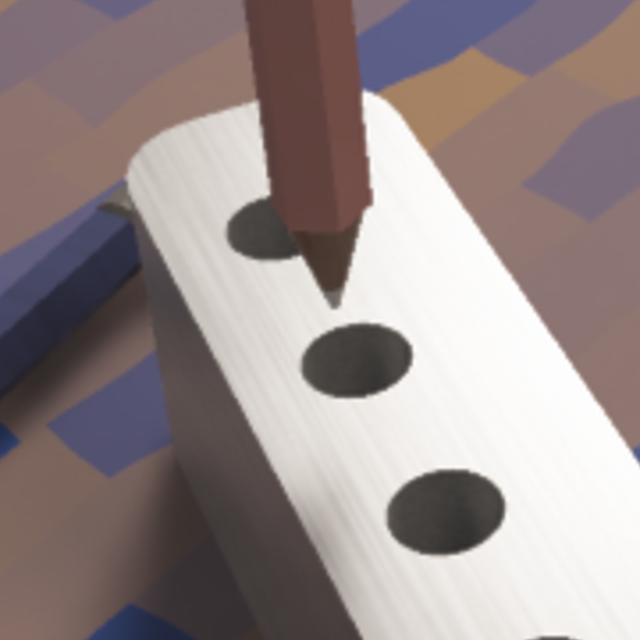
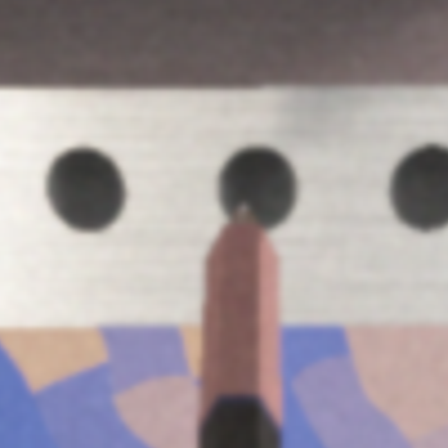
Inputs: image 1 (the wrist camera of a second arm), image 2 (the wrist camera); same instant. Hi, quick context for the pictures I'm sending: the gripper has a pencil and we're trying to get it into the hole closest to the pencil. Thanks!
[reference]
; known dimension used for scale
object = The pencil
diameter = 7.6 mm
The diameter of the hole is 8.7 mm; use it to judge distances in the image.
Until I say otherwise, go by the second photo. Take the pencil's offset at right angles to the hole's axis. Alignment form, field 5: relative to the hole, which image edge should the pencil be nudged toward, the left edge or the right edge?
Right edge
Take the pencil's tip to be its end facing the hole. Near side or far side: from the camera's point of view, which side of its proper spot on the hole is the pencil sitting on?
Near side
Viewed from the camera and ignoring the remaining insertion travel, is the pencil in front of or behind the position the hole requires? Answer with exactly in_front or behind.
in_front
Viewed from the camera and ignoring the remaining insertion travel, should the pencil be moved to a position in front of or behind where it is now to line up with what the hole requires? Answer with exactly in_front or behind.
behind
